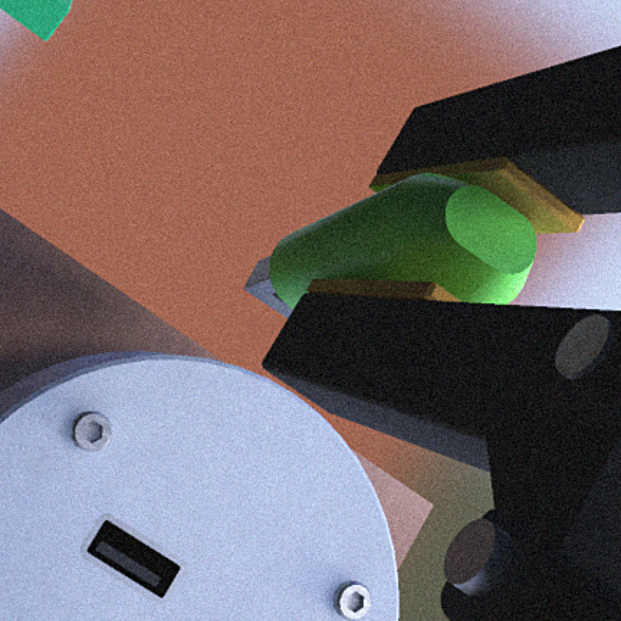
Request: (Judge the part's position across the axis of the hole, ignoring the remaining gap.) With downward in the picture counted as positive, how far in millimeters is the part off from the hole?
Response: -37 mm
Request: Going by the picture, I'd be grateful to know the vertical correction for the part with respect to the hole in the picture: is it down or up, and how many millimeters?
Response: Down, 37 mm
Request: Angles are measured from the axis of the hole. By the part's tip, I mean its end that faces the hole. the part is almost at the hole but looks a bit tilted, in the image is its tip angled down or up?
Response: its tip is angled down.
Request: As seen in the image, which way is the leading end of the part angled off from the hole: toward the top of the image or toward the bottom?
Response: bottom
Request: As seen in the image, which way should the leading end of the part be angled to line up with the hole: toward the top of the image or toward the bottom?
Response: top
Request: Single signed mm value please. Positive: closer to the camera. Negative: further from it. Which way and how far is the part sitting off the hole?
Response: -8
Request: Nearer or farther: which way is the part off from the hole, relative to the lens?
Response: Farther
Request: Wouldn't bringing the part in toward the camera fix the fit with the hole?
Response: Yes
